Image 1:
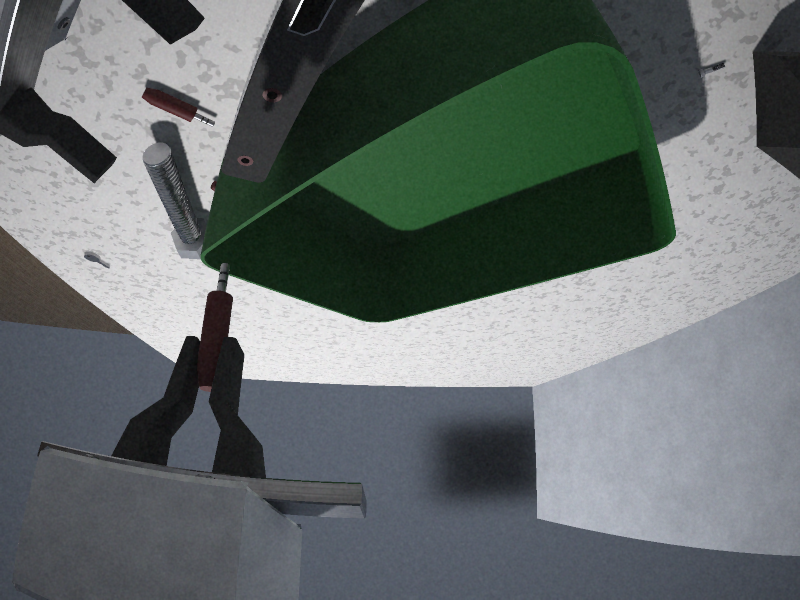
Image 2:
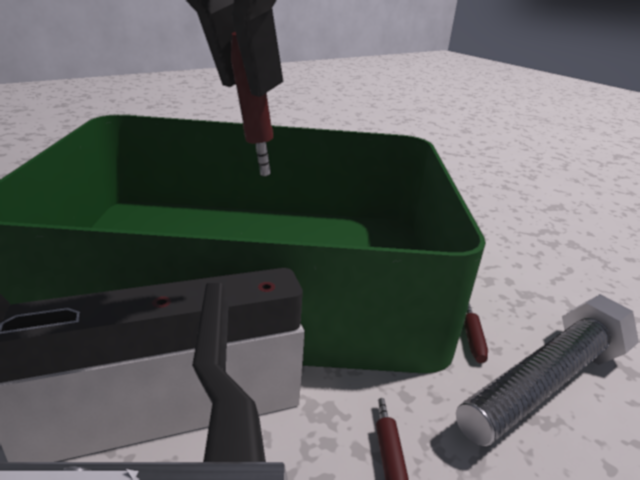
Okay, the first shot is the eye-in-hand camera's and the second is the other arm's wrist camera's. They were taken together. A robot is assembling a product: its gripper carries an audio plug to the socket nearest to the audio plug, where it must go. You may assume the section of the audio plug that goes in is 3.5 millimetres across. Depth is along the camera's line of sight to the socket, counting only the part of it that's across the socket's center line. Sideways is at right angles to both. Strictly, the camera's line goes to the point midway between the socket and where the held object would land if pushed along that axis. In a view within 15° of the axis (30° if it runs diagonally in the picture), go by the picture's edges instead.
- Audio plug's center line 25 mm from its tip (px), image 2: (254, 106)
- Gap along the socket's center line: 49.5 mm
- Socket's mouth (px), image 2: (266, 286)
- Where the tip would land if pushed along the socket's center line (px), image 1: (246, 159)
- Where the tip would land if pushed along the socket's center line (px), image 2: (264, 286)

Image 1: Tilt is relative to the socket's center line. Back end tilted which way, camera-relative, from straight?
Toward the camera.
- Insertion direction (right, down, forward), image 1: [0.00, -0.94, 0.34]
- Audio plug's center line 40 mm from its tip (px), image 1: (211, 366)
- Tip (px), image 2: (265, 174)
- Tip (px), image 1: (225, 264)
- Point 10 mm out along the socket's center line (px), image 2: (267, 266)
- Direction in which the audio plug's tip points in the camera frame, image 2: [0.08, 0.82, 0.57]
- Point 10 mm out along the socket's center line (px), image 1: (241, 179)

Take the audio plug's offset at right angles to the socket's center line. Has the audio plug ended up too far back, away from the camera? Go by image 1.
No
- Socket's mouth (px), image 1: (245, 160)
